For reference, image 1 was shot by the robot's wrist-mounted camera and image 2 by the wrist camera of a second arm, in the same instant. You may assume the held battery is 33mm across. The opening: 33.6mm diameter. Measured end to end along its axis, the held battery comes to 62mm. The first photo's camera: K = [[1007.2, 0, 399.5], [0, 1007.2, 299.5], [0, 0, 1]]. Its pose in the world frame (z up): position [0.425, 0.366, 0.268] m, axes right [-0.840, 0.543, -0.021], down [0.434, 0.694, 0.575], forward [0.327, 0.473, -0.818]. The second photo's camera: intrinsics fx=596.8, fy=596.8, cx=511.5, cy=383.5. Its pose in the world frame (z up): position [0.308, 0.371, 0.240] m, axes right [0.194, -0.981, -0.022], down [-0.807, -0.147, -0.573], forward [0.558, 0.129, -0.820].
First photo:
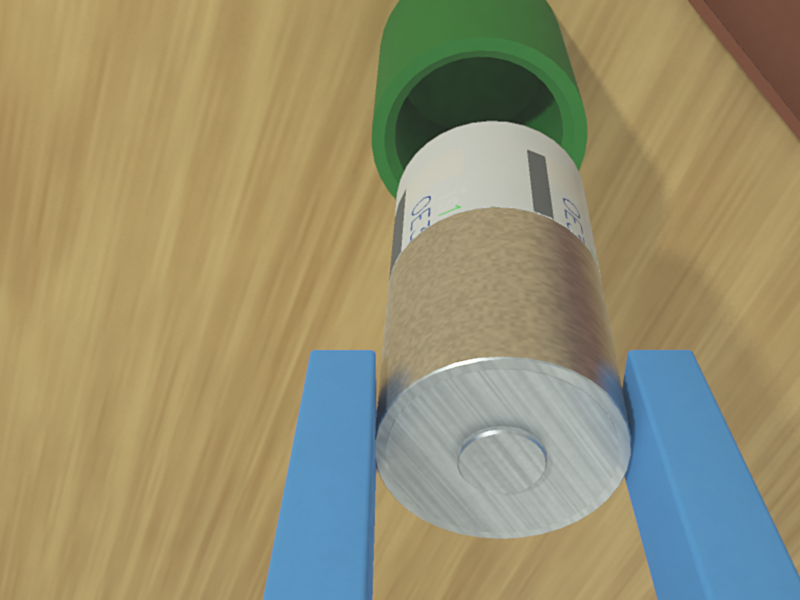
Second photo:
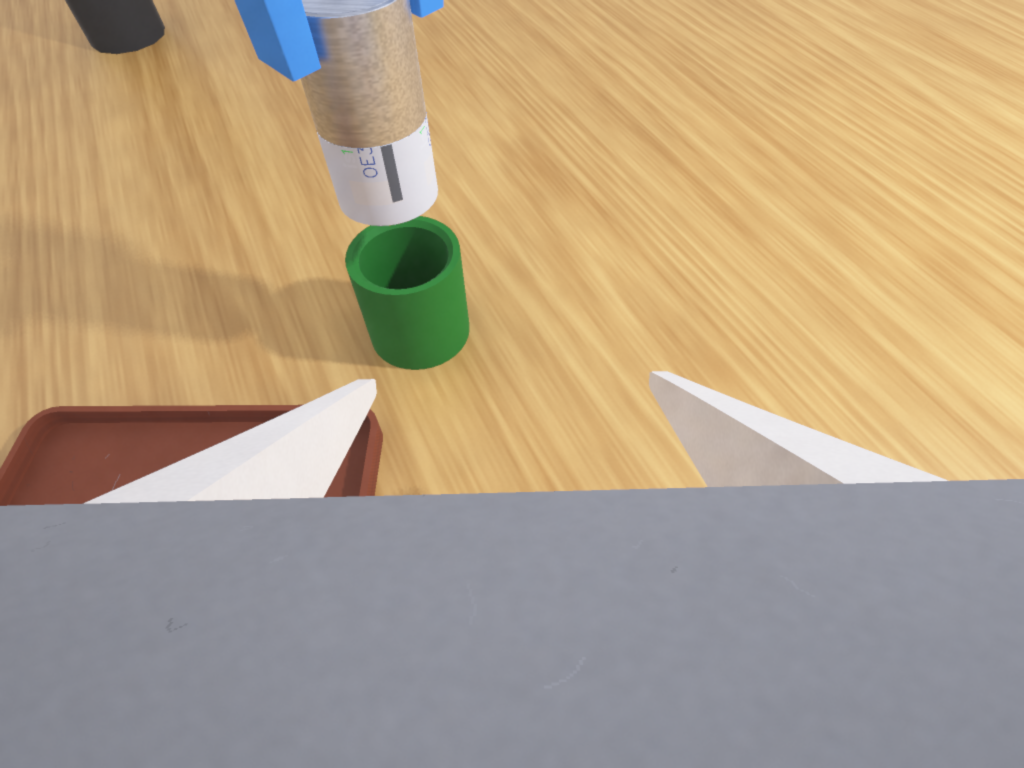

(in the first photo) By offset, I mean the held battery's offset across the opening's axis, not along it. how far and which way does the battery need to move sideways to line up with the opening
0.8 mm left
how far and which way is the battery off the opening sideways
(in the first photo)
0.8 mm right
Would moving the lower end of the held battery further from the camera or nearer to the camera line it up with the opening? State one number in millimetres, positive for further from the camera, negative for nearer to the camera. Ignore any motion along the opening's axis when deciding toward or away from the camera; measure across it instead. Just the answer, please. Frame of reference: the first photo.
0.6
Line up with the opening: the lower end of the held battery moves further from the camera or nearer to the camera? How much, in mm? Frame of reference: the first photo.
Further, 0.6 mm
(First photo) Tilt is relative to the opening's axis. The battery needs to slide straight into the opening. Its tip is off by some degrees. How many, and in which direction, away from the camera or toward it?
2 degrees, toward the camera.
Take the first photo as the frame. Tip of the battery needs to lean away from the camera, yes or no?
Yes
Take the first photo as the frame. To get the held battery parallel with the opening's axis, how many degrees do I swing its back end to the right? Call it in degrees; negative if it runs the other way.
2
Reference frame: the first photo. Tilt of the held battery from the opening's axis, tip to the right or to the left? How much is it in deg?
Right, 2°
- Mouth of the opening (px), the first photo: (479, 141)
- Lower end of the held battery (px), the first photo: (489, 204)
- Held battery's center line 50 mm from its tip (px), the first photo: (498, 398)
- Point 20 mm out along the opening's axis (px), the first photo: (483, 190)
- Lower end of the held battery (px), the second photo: (388, 195)
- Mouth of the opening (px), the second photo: (402, 252)
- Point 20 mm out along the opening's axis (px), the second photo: (392, 209)
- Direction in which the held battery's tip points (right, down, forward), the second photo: [0.03, 0.61, 0.79]
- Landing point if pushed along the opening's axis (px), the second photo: (402, 254)
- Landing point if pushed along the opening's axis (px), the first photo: (482, 138)
